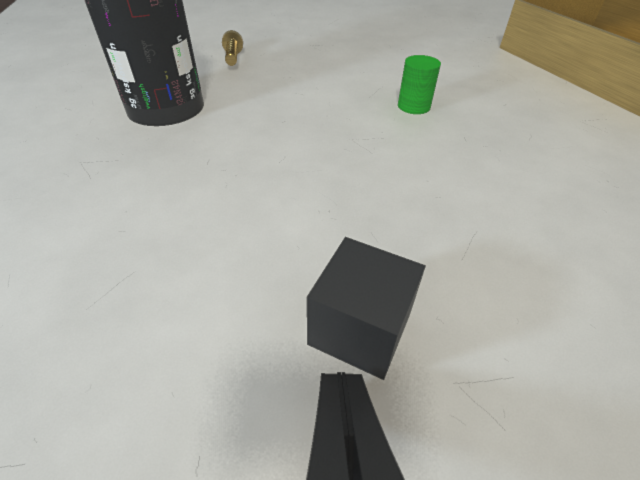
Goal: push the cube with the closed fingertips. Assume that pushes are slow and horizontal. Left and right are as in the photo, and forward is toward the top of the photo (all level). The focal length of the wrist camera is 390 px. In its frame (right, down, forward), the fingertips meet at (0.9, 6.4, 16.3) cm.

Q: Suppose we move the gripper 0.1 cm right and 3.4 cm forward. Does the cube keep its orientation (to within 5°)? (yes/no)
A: no
